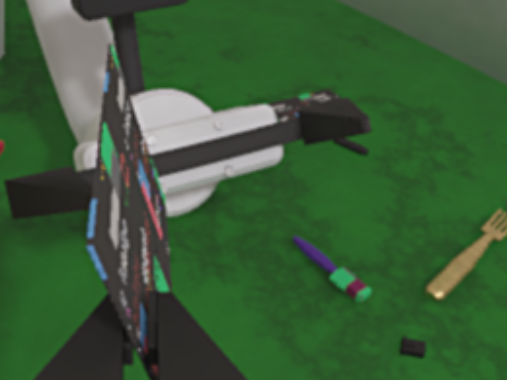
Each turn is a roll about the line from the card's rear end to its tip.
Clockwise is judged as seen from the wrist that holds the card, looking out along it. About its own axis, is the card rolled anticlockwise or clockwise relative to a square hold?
anticlockwise
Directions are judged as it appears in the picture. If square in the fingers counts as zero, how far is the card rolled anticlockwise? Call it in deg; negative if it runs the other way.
17
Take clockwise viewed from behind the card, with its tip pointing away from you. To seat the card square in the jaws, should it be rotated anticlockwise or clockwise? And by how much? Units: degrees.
17° clockwise
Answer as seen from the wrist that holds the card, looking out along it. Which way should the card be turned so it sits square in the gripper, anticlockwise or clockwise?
clockwise
